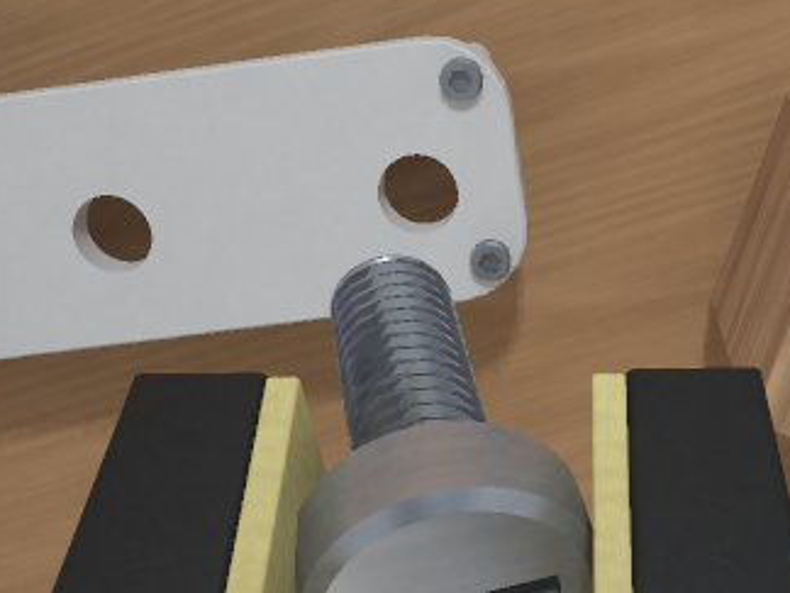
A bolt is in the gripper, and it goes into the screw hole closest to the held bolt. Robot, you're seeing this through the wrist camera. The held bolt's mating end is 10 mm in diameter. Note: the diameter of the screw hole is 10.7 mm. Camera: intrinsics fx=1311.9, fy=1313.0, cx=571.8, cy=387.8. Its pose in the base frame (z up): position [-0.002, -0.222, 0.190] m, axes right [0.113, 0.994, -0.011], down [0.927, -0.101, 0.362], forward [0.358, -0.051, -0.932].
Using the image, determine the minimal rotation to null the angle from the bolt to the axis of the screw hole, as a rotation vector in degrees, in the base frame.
[12, -19, 0]

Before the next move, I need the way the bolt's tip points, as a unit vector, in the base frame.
[-0.33, -0.20, -0.92]

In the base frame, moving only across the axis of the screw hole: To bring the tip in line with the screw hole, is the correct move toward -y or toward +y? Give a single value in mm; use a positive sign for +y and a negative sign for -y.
-7.4

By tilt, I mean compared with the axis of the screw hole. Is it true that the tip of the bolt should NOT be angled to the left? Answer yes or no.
yes

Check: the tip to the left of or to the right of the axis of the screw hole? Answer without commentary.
right

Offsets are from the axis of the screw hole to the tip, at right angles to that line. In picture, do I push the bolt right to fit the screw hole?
No

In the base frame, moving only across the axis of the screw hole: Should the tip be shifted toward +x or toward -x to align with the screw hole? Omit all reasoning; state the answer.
+x

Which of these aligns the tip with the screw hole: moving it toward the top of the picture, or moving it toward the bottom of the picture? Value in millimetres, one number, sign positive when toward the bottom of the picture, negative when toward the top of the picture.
7.2

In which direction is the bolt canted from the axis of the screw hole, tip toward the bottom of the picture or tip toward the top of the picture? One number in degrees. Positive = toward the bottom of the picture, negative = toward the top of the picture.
-18

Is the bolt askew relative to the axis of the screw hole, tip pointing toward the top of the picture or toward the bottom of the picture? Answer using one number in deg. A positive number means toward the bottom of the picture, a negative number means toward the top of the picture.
-18
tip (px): [390, 303]
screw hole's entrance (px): [418, 194]
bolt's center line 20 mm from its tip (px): [426, 469]
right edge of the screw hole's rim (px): [458, 194]
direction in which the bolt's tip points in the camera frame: [-0.23, -0.62, 0.75]
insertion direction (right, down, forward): [0.01, -0.36, 0.93]

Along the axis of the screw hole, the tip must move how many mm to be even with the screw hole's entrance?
Unclear when looking along the axis: roughly 56 to 75 mm. A look from the side would help.
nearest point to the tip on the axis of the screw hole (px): [313, 387]
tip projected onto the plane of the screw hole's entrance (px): [466, 140]
